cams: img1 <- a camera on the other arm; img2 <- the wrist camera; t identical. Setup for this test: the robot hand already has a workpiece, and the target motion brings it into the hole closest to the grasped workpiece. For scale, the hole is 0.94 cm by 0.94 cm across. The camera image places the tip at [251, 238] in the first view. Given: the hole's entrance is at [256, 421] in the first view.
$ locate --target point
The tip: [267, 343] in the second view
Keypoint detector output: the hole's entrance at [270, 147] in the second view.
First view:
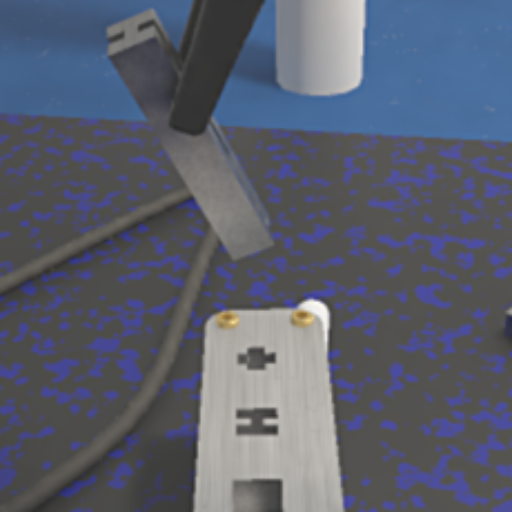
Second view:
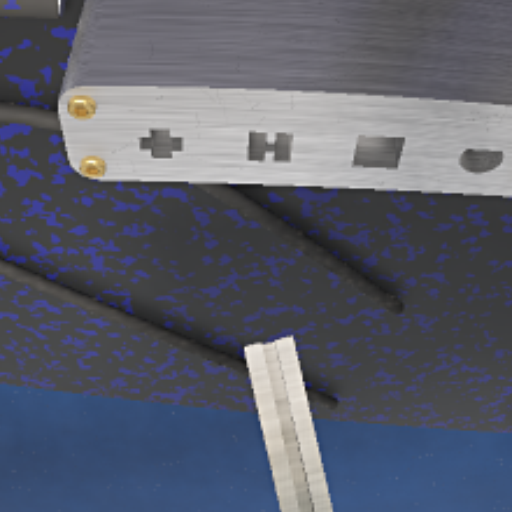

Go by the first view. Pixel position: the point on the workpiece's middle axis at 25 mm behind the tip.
[200, 152]
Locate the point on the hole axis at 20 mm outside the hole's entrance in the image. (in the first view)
[254, 349]
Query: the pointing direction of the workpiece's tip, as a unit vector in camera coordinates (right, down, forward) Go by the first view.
[0.37, 0.66, 0.65]
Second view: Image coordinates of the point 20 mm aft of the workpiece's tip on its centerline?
[291, 450]
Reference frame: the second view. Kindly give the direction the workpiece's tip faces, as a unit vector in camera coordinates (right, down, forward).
[-0.22, -0.96, 0.15]
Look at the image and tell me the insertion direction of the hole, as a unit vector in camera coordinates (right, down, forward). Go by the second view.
[-0.01, -0.85, 0.52]
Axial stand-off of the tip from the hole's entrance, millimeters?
48 mm
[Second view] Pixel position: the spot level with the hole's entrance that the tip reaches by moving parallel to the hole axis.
[269, 147]
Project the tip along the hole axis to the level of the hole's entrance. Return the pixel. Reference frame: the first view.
[256, 421]
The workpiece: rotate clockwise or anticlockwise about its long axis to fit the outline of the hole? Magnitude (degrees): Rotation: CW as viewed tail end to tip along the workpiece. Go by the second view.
4 degrees clockwise
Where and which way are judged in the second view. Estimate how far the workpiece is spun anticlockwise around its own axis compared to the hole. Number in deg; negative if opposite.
+4
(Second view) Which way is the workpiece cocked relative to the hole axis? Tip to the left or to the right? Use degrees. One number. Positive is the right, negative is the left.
-13
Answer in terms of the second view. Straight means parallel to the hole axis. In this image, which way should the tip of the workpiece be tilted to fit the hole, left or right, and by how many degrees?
Right, 13 degrees
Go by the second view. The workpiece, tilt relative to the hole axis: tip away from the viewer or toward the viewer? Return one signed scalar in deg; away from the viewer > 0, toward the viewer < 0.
-22
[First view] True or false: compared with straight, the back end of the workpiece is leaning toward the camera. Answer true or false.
true
